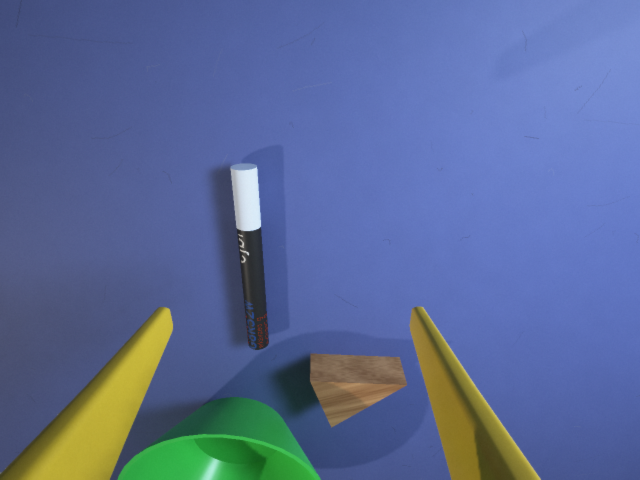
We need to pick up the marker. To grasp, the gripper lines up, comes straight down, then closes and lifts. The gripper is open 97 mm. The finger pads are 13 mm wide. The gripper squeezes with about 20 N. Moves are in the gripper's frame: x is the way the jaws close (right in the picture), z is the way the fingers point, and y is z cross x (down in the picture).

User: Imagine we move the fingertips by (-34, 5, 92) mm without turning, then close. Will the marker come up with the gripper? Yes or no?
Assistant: No

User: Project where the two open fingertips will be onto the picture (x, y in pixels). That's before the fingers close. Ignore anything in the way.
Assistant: (169, 233) and (323, 233)
